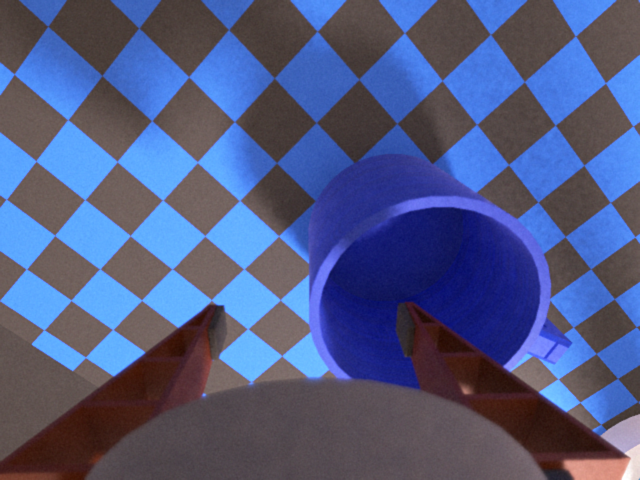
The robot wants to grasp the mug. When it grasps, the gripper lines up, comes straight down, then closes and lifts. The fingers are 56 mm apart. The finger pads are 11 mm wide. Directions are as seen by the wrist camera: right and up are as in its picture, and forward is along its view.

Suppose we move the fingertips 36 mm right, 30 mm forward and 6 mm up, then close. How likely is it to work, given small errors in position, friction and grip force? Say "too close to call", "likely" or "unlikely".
unlikely

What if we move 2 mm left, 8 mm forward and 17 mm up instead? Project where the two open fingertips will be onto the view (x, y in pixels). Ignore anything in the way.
[225, 265] and [386, 264]

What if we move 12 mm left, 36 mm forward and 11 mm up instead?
[218, 276] and [351, 274]

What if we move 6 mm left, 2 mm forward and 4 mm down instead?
[209, 331] and [377, 329]

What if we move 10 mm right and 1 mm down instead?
[258, 321] and [428, 318]
